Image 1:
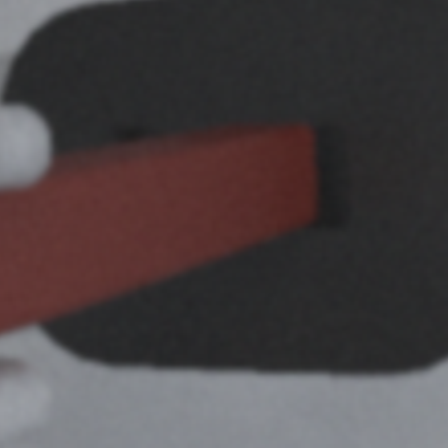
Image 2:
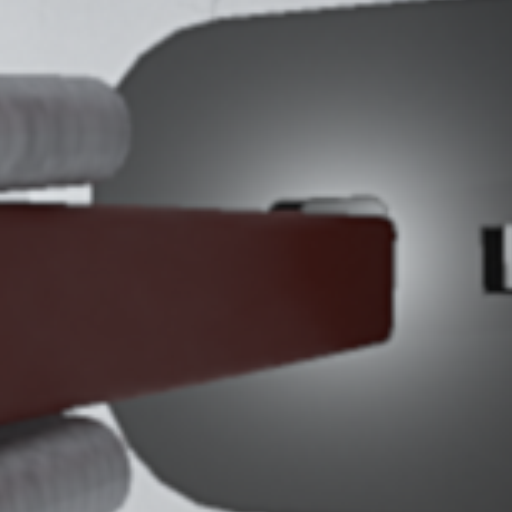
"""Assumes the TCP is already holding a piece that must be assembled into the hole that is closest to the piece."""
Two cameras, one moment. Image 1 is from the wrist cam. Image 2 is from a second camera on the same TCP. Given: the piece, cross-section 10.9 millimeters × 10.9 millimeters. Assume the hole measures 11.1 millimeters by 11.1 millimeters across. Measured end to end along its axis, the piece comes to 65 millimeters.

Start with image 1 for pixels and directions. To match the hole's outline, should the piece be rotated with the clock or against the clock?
against
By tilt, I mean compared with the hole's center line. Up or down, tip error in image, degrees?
Up 2°
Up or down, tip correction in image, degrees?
Down 2°
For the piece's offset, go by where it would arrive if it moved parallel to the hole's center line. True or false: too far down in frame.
False
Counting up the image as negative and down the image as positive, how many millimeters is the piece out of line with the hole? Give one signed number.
-1 mm
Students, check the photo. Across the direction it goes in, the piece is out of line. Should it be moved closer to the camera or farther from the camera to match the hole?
Closer
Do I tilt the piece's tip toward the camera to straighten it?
No.
